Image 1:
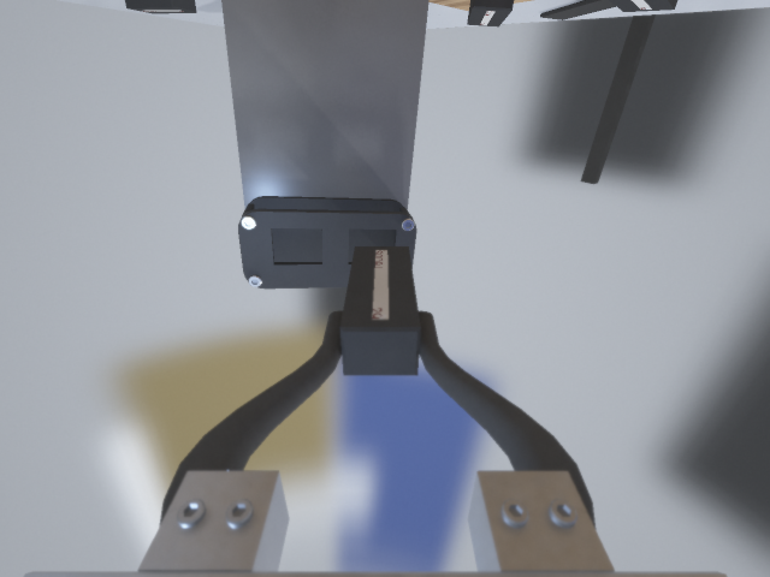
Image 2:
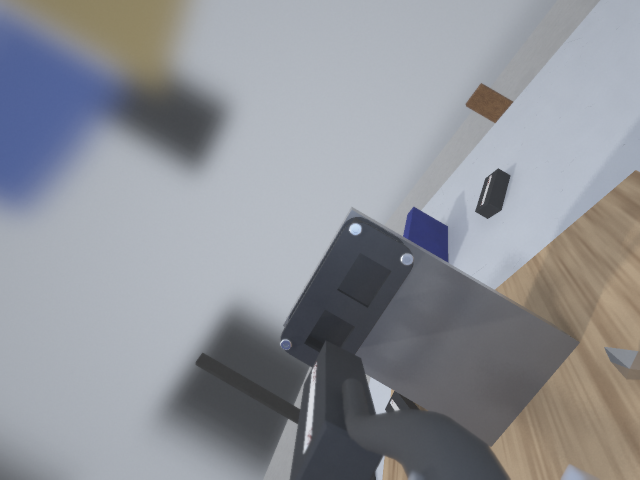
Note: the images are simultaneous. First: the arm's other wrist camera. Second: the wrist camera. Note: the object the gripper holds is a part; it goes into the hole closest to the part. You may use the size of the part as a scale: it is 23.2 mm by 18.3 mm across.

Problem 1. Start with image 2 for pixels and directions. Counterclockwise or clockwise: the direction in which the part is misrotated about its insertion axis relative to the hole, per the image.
counterclockwise

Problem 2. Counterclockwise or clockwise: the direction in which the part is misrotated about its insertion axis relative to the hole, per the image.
counterclockwise

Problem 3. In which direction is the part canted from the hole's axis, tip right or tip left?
left

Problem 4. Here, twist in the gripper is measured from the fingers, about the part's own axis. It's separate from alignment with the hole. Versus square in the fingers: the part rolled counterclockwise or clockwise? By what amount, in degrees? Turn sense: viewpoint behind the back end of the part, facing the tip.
0.0°

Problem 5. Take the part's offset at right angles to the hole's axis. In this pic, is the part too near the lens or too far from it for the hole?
Too far

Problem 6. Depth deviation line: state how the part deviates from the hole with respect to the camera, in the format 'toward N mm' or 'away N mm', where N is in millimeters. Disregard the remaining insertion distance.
away 2 mm

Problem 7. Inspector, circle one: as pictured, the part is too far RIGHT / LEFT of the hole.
Right

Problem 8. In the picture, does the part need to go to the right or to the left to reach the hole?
It needs to go to the left.

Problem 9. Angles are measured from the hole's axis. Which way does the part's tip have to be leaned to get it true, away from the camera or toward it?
Toward

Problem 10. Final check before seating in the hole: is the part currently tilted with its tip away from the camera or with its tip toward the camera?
It is tilted with its tip 8.9° away from the camera.
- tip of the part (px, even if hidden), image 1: (381, 264)
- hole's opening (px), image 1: (372, 247)
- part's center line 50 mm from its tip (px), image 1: (380, 329)
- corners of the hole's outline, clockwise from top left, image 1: (349, 229), (396, 229), (393, 264), (348, 264)
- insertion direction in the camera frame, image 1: [-0.17, -0.48, 0.86]
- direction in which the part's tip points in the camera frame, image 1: [0.00, -0.48, 0.88]
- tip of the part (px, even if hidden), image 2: (332, 370)
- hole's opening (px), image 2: (329, 335)
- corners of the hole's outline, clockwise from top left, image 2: (325, 309), (355, 326), (333, 360), (303, 343)
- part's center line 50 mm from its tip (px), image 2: (335, 443)
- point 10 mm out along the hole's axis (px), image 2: (327, 344)
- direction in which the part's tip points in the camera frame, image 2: [0.02, -0.03, 1.00]
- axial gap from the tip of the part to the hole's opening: 3.0 cm
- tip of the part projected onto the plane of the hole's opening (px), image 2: (335, 339)
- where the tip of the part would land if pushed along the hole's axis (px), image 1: (372, 239)

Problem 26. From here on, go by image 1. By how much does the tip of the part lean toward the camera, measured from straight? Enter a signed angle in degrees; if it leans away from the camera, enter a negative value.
-3.3°
